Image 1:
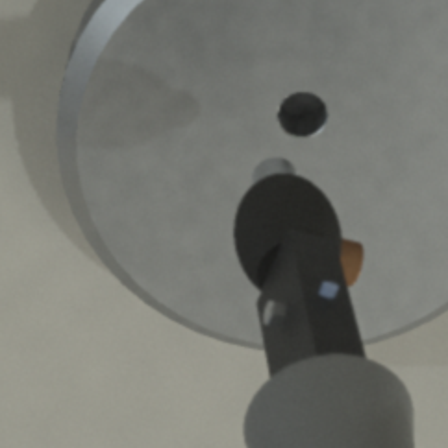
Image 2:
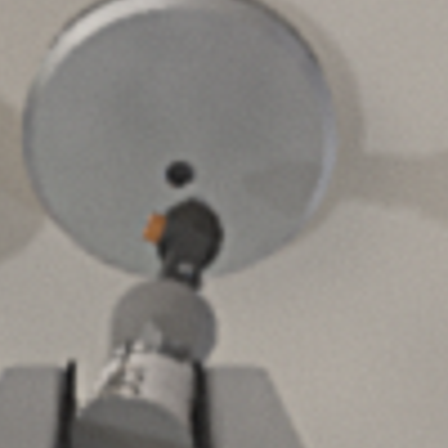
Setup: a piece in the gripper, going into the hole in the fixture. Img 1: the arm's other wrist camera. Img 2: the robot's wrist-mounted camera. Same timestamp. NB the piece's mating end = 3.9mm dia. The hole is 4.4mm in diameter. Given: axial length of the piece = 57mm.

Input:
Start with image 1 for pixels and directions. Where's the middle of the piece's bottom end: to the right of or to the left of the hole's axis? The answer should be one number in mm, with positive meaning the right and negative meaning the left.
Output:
-2.8
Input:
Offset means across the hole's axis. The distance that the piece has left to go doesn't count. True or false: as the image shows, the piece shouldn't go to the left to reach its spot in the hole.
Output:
True
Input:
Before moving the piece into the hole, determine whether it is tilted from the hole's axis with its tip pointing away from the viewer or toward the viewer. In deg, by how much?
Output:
toward, 3°
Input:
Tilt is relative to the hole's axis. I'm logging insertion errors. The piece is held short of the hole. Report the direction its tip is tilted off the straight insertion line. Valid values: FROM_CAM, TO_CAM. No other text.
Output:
TO_CAM
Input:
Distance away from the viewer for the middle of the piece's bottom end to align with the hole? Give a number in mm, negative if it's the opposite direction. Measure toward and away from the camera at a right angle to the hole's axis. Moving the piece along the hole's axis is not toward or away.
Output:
-0.2
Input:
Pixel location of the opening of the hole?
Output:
(302, 115)
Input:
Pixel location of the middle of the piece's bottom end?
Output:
(274, 176)
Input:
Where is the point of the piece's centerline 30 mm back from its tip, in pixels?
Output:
(321, 388)
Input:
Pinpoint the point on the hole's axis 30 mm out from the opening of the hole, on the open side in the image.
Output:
(316, 285)
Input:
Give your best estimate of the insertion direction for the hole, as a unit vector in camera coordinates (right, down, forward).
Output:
[-0.07, -0.49, 0.87]
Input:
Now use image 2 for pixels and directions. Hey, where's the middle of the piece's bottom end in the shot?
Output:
(197, 208)
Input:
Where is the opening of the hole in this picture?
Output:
(180, 175)
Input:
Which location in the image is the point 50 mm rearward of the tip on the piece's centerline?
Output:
(141, 409)
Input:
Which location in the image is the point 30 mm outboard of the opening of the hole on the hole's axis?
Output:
(171, 276)
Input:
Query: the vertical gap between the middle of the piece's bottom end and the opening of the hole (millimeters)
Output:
11.3 mm
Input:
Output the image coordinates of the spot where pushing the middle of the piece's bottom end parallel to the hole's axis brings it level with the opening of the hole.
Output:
(199, 174)
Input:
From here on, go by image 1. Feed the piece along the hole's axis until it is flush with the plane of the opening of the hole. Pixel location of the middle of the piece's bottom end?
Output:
(271, 118)
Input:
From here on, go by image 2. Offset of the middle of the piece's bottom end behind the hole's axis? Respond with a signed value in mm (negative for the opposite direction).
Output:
-0.4
